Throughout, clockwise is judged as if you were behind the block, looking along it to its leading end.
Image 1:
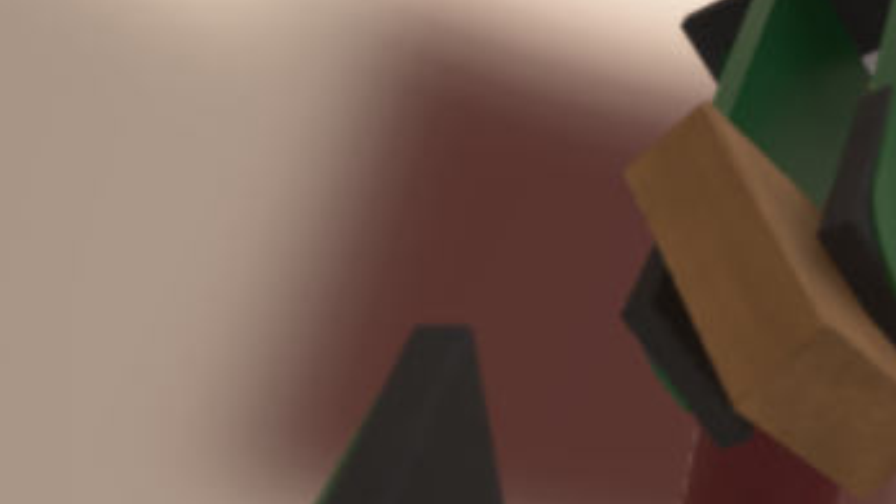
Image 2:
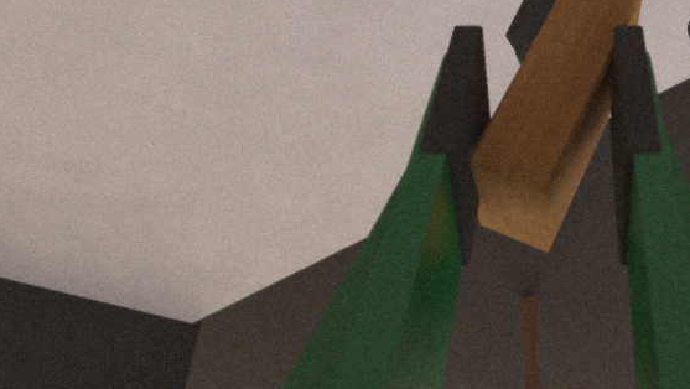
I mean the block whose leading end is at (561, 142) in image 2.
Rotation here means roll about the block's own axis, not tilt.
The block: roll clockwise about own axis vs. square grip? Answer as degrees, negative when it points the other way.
+22

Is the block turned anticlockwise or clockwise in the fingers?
clockwise
